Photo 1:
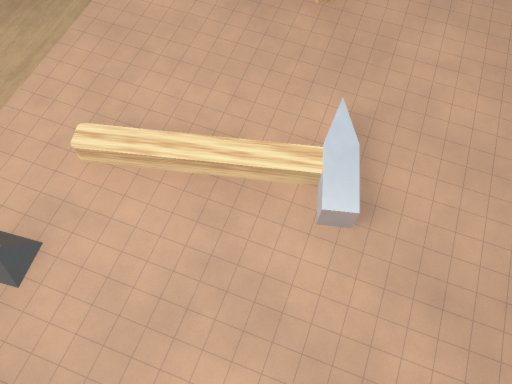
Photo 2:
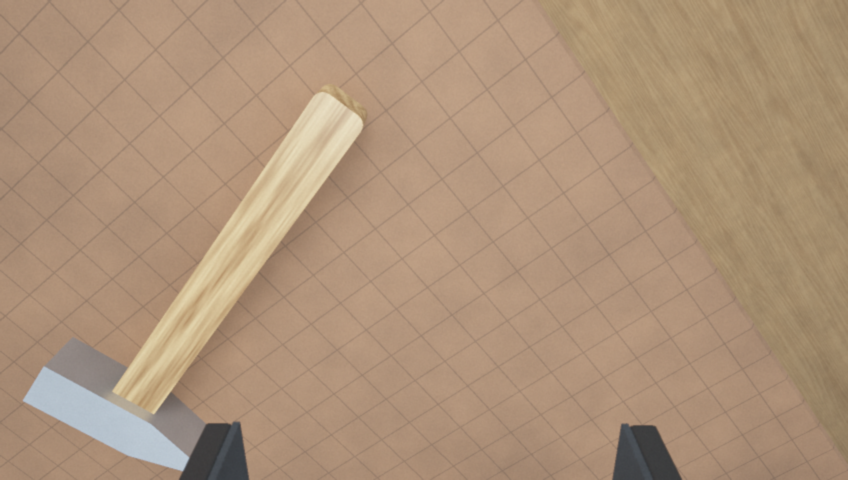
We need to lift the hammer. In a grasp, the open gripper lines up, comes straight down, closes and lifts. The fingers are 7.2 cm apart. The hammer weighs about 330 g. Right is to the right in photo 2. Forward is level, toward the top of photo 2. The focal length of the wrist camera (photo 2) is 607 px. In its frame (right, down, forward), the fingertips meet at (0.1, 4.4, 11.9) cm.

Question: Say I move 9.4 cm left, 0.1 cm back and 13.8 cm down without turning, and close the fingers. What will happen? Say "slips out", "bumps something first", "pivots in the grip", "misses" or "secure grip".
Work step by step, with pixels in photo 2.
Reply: Open fingertips: (110, 212) and (287, 212)
Their height above the table: 0.7 cm
Way in: a finger hits the hammer at (282, 197).
Answer: bumps something first

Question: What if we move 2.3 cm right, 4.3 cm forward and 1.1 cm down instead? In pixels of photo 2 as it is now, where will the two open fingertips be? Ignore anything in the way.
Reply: (360, 237) and (751, 237)

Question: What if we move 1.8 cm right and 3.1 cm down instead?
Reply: (355, 367) and (652, 369)

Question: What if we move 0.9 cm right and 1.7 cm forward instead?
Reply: (283, 391) and (673, 393)
